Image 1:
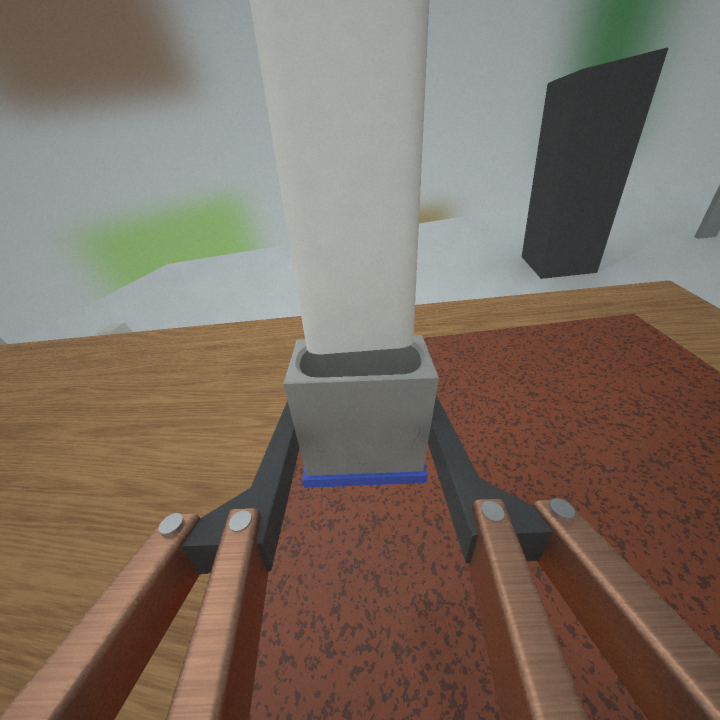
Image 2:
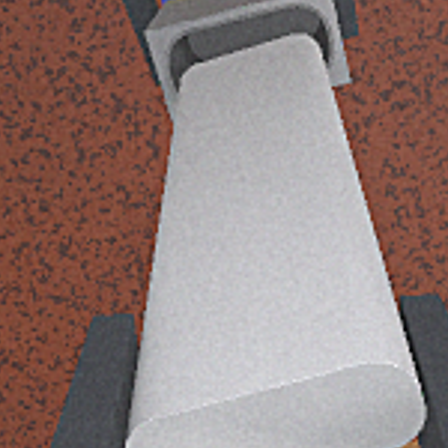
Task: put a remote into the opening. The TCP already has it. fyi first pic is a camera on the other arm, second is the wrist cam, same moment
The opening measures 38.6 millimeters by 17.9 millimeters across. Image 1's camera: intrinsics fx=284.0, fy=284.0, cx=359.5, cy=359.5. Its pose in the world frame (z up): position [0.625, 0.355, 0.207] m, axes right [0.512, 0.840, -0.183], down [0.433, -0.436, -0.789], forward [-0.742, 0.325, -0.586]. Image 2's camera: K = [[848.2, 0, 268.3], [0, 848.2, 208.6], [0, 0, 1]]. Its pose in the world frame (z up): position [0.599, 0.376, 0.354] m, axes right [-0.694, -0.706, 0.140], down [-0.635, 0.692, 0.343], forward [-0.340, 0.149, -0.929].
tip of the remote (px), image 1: (359, 341)
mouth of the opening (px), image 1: (360, 355)
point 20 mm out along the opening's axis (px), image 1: (357, 297)
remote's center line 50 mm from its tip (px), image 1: (348, 151)
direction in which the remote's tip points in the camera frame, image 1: [0.05, 0.87, 0.50]
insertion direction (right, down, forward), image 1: [0.03, 0.81, 0.59]
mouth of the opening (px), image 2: (248, 57)
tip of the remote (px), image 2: (252, 75)
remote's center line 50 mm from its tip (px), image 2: (257, 168)
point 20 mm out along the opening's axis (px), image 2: (246, 78)
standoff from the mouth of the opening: 3 mm
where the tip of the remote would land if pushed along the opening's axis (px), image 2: (252, 72)
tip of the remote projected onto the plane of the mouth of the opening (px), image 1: (360, 349)
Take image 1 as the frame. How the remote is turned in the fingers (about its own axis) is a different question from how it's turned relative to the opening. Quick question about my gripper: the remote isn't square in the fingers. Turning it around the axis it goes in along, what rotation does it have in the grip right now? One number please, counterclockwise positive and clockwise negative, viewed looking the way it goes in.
14°
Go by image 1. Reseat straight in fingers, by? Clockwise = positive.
+14°
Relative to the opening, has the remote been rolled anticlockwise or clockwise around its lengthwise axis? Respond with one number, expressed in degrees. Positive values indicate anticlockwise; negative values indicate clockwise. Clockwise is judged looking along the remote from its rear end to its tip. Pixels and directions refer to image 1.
3
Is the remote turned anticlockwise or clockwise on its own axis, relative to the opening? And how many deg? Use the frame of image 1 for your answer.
anticlockwise, 3°
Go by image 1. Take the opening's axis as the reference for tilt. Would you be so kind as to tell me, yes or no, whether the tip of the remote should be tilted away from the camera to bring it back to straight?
Yes
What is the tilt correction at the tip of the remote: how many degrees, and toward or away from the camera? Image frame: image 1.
6° away from the camera
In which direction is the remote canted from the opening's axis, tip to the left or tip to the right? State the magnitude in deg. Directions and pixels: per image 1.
right, 1°
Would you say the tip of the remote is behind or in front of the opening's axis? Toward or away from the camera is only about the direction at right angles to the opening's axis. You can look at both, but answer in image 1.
behind
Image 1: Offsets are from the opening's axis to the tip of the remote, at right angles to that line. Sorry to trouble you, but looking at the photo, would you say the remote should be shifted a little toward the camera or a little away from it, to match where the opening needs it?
toward
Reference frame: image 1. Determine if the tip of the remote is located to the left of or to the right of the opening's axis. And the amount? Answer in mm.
0 mm
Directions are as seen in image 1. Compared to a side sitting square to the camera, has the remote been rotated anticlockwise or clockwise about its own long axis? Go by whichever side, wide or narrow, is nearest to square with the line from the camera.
anticlockwise
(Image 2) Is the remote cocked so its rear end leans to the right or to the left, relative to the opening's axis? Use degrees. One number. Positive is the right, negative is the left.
2
